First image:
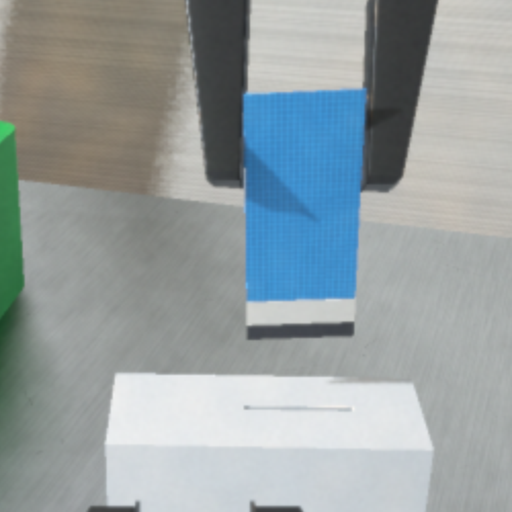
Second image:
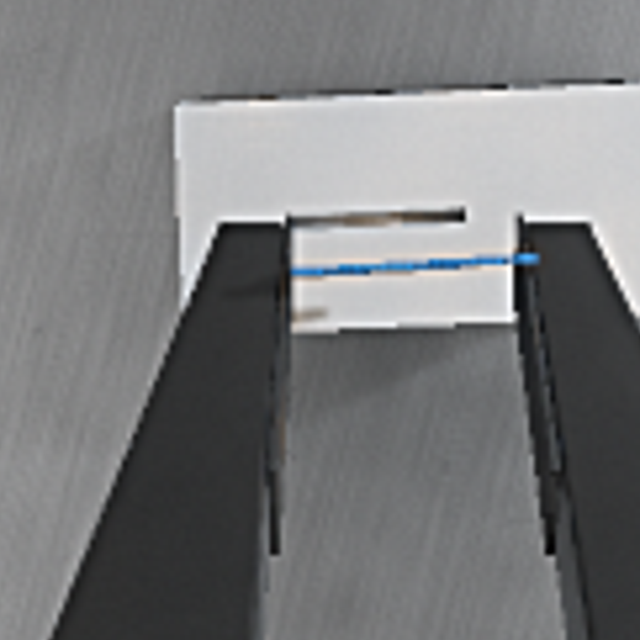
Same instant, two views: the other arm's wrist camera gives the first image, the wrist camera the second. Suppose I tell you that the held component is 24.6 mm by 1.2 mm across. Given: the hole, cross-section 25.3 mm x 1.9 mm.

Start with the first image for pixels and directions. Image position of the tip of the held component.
(300, 336)

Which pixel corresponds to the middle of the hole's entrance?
(298, 407)

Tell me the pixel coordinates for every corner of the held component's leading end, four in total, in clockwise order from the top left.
(246, 337), (353, 333), (353, 336), (247, 339)

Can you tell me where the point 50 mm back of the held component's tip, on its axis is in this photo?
(303, 132)

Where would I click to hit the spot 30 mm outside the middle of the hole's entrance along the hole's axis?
(306, 290)

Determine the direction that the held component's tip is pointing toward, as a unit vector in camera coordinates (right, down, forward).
[0.05, 0.81, 0.59]

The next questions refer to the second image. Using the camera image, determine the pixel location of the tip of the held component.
(381, 268)

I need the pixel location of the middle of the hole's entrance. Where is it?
(376, 220)

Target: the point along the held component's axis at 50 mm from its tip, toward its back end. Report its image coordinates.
(409, 265)

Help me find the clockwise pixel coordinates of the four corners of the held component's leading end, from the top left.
(290, 269), (472, 259), (472, 267), (290, 278)

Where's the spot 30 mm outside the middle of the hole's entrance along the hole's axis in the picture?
(379, 239)

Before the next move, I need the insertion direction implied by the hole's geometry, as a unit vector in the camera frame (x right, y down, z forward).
[0.00, 0.00, 1.00]

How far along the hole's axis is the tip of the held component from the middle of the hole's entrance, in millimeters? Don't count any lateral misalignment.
15.9 mm

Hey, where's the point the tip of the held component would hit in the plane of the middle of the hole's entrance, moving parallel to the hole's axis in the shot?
(380, 256)

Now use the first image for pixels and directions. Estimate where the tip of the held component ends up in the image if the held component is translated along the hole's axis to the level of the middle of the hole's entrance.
(296, 396)

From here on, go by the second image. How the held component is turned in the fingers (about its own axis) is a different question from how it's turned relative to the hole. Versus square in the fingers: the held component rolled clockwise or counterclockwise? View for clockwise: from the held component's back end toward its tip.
counterclockwise

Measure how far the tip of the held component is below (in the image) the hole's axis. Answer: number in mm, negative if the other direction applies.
5.3

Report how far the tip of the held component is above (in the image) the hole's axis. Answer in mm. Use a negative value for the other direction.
-5.3

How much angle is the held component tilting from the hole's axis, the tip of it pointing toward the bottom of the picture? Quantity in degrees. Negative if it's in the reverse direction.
7

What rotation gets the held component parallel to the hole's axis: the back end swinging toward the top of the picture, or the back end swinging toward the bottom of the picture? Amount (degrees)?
down, 7°

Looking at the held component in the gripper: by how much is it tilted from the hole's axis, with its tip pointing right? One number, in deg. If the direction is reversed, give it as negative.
-3

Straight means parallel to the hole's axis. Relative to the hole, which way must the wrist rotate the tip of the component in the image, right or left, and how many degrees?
Right, 3 degrees
